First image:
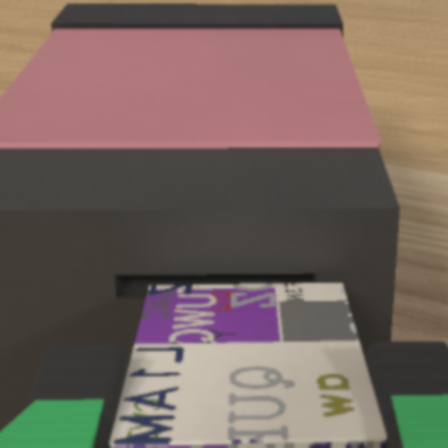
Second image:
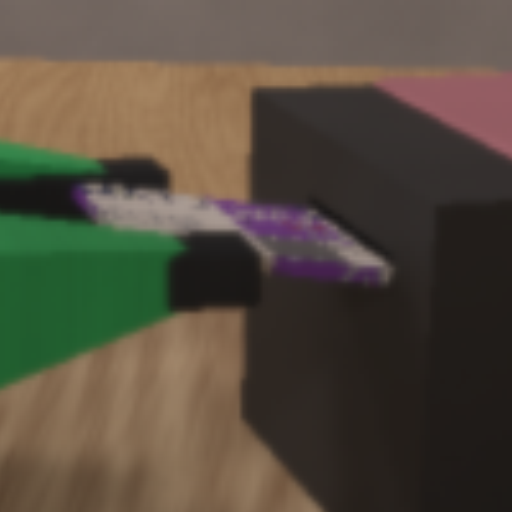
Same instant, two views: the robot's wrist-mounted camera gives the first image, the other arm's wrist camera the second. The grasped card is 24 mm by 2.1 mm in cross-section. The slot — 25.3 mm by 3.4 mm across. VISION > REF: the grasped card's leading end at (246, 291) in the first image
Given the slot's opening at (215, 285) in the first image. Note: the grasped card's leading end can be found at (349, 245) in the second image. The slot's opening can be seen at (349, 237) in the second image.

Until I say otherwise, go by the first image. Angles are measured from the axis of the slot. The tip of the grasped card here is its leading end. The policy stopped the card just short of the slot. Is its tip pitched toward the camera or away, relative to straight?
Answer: Its tip is pitched away from the camera.

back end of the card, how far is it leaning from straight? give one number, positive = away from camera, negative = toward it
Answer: -10°

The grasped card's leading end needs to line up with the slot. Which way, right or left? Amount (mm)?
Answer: Left, 4 mm

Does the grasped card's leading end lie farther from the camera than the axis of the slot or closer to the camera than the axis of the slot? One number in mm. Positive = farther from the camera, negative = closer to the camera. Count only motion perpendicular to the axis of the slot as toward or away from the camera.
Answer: 0

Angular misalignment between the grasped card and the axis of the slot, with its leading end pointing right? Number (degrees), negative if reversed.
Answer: 0
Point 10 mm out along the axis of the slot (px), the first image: (212, 335)
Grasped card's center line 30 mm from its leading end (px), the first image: (249, 438)
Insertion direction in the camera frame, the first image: [-0.03, -0.33, 0.94]
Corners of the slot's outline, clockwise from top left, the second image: (310, 195), (392, 255), (391, 283), (309, 220)
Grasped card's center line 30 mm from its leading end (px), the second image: (117, 220)
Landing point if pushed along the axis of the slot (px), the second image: (361, 244)
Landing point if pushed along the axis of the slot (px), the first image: (246, 283)

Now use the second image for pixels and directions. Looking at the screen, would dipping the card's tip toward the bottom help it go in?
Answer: No

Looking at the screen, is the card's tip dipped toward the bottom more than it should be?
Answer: Yes

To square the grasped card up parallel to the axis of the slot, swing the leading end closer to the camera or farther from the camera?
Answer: Closer

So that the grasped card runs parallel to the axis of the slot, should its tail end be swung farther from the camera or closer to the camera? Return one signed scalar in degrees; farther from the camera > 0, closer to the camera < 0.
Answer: 4

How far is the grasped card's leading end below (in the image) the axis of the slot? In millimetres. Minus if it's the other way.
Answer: 1

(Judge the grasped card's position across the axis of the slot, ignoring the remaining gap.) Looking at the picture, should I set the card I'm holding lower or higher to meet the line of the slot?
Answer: higher
